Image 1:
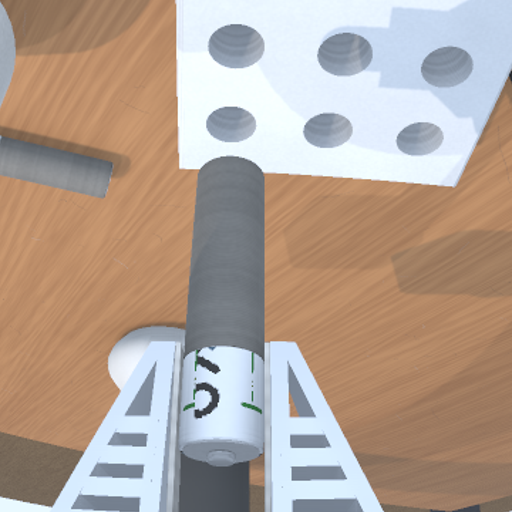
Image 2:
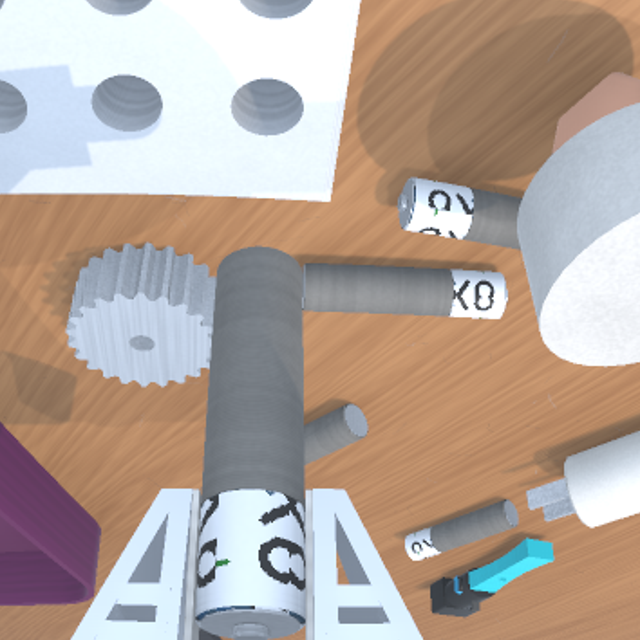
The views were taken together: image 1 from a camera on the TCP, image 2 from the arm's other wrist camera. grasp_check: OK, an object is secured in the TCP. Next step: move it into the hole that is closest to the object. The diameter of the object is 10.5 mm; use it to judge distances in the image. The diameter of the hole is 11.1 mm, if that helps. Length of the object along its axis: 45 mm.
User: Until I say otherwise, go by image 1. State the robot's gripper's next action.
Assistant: It's lined up and straight, so push it straight in.

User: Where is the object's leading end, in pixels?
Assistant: (231, 177)

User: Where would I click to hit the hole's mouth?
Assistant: (236, 46)

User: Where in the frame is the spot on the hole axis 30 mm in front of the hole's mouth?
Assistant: (231, 156)

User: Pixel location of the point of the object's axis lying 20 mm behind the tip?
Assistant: (226, 285)

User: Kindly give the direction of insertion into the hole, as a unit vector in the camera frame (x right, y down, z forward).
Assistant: [0.00, -0.87, 0.50]

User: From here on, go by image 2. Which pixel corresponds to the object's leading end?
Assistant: (259, 273)

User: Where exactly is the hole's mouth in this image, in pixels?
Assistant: (267, 107)

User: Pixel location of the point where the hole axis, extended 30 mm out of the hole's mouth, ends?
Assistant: (260, 245)

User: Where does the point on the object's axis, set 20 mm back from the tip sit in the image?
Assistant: (255, 411)

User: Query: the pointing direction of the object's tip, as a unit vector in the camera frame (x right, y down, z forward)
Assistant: [-0.01, -0.87, 0.50]

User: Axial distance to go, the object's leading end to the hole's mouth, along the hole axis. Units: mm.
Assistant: 34.7 mm

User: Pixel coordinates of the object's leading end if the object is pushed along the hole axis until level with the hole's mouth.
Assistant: (267, 108)

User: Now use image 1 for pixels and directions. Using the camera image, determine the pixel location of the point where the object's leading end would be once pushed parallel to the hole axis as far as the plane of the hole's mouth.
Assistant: (236, 46)
